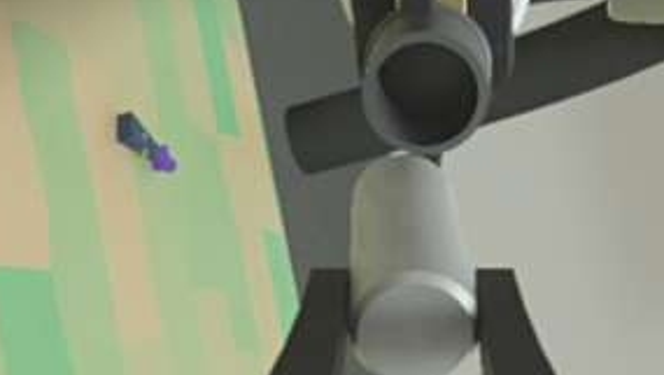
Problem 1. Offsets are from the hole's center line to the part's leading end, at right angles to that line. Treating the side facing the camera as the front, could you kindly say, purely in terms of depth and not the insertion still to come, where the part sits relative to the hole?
Behind it
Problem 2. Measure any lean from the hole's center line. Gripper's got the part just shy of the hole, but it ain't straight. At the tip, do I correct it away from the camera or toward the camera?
Toward
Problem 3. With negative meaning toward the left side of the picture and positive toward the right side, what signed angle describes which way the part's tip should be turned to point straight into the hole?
+5°
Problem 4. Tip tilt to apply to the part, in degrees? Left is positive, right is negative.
-5°
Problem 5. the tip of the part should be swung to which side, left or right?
right
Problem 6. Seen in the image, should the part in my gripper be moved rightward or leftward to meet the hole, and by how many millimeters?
Rightward, 2.4 mm
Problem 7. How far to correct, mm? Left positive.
-2.4 mm
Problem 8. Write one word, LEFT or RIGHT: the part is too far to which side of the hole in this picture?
LEFT
